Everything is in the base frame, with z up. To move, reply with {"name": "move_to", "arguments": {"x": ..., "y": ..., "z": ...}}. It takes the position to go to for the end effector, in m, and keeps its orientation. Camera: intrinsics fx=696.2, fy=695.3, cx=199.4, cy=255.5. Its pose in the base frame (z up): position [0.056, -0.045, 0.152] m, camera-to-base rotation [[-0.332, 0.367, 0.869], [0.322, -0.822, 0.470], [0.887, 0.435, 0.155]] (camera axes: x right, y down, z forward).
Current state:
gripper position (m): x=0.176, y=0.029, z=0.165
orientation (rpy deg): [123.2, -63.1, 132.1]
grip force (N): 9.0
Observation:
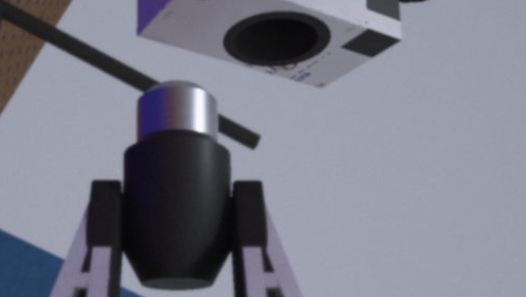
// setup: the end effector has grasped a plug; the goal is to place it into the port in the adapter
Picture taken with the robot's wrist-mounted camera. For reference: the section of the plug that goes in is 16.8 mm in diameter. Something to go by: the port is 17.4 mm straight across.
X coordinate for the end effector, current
0.176 m

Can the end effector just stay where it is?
{"name": "move_to", "arguments": {"x": 0.176, "y": 0.029, "z": 0.165}}

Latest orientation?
[123.2, -63.1, 132.1]
